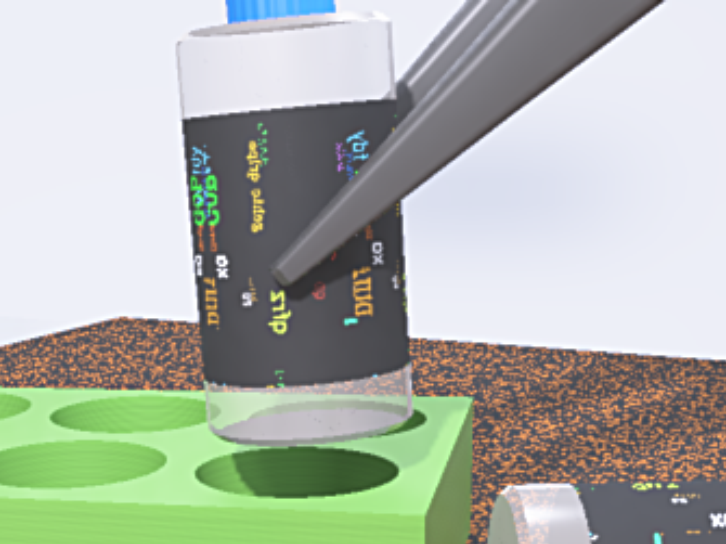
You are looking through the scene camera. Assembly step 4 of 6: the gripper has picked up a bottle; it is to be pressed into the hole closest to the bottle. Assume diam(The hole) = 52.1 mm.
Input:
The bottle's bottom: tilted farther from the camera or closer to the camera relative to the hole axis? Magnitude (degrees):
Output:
closer, 2.3°

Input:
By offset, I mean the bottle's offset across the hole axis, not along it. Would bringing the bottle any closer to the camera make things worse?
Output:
Yes

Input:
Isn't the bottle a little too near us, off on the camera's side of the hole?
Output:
Yes

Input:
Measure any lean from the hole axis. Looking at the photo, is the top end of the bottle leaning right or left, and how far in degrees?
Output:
Left, 3.4°

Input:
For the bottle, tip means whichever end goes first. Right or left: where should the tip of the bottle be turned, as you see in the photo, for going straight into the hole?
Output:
left

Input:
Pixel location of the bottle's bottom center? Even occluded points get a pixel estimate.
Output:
[310, 426]

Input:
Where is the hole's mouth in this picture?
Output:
[296, 470]

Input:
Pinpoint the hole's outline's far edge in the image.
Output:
[296, 446]

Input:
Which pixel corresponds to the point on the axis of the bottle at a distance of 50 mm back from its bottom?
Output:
[295, 222]

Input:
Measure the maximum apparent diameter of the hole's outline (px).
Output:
204 px

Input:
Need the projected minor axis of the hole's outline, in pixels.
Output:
51 px

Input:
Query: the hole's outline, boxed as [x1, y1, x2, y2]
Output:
[195, 446, 399, 498]

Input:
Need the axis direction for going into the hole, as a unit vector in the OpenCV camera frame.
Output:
[0.04, 0.96, 0.28]

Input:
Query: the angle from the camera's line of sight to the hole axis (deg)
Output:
75.5°

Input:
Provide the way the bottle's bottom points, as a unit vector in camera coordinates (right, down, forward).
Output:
[0.09, 0.97, 0.24]

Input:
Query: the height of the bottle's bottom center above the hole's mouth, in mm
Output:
13 mm

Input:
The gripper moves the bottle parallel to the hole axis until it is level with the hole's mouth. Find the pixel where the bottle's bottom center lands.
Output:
[310, 476]
